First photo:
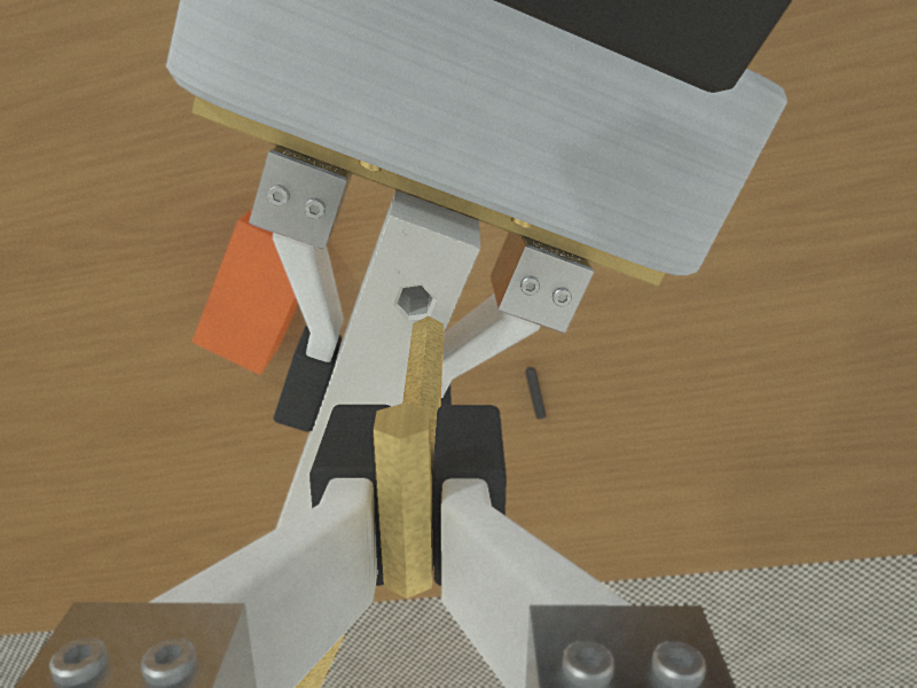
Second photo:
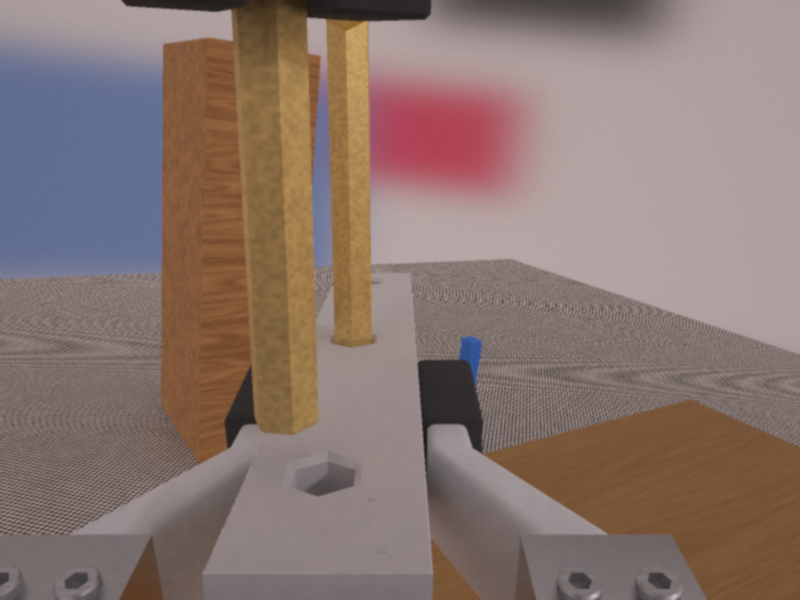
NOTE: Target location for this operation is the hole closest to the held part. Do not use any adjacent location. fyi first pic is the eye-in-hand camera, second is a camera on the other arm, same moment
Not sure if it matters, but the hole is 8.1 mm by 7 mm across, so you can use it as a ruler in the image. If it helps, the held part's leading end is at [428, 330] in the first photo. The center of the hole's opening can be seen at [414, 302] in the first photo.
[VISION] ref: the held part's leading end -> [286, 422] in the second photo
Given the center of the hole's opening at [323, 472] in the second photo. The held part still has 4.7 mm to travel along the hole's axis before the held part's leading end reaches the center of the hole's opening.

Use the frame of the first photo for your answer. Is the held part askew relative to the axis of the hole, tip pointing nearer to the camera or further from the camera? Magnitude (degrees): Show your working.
Tip at [428, 330]
50 mm back along its center line: [415, 480]
If it were straight, that would be at [415, 484]
The difference has a component of 3.5 px nearer to the camera
At about 4.86 px/mm, that's 3.5 / 4.86 = 0.7 mm
Its back end leans asin(0.7 / 50) = 1° that way, so its tip points further from the camera
Answer: further, 1°

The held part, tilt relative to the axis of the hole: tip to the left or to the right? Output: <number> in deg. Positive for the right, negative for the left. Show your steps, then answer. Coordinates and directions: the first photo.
Tip at [428, 330]
50 mm back along its center line: [415, 480]
If it were straight, that would be at [415, 484]
The difference has a component of 1.1 px to the left
At about 6.32 px/mm, that's 1.1 / 6.32 = 0.2 mm
Its back end leans asin(0.2 / 50) = 0° that way
Answer: 0

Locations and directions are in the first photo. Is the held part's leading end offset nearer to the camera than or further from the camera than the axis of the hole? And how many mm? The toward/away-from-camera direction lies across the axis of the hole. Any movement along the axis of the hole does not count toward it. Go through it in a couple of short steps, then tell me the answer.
The first photo: tip at [428, 330], hole at [414, 302]
The second photo: tip at [286, 422], hole at [323, 472]
Let g be the gap along the axis, d the offset away from the first photo's camera, and s the offset to the right in the first photo
s ≈ 3.6 mm
In the first photo it looks 5.7 mm out along the axis: 0.46 g + 0.89 d - 0.02 s = 5.7
In the second photo it looks 5.9 mm out along the axis: 0.87 g + 0.49 d - 0.06 s = 5.9
Solving: g = 4.8 mm, d = 4.0 mm
Answer: further, 4.0 mm

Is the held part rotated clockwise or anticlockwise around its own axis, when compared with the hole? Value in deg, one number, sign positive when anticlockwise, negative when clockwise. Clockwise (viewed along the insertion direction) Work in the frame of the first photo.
21
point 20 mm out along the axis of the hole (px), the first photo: [409, 348]
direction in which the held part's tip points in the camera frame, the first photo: [0.01, -0.49, 0.87]
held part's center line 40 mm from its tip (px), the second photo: [270, 55]
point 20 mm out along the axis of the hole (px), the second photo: [317, 301]
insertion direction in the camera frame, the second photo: [0.00, 0.97, 0.25]
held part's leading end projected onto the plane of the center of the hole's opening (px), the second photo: [288, 459]
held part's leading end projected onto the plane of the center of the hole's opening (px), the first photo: [429, 320]

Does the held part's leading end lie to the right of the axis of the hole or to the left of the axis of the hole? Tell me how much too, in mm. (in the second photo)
left, 3.9 mm

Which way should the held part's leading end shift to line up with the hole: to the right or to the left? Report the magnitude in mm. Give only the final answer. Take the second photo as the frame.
right, 3.9 mm

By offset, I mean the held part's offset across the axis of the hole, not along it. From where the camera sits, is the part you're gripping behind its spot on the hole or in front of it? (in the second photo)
Behind

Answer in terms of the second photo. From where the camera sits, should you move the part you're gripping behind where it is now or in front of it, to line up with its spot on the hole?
In front
